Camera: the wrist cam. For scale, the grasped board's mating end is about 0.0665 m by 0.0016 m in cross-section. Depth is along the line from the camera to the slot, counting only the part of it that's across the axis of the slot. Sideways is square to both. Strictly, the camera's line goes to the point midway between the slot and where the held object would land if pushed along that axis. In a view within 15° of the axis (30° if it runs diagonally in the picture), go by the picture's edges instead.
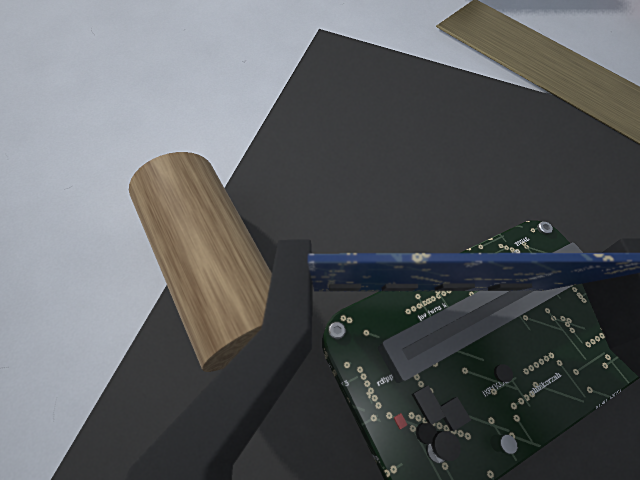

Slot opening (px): [498, 303]
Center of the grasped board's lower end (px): [427, 288]
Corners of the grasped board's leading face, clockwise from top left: [318, 286], [537, 285], [538, 291], [318, 291]
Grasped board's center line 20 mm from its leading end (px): [451, 278]
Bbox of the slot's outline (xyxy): [401, 256, 581, 360]
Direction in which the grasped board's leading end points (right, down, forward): [0.01, 0.25, 0.97]
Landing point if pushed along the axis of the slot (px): [423, 292]
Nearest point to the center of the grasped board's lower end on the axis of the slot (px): [505, 299]
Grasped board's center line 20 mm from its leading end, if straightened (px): [455, 260]
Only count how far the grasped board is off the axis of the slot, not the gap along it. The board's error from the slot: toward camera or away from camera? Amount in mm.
Toward camera, 17.2 mm.
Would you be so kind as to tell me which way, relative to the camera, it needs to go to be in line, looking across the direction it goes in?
Away from the camera
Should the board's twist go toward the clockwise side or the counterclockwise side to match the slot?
counterclockwise
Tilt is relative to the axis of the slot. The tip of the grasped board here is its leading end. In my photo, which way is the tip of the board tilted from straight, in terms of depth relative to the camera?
Away from the camera
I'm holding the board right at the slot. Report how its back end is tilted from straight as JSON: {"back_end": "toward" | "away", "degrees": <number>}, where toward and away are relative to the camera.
{"back_end": "toward", "degrees": 11}
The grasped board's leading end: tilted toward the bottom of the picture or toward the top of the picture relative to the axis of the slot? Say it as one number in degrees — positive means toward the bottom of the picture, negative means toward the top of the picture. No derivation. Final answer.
-8
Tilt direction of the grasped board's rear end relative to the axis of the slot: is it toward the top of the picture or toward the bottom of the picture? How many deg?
8° down
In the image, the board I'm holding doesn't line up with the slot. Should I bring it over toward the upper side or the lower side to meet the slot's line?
lower
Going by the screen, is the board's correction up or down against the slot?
The correction is down on the screen.
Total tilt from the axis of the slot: 14°
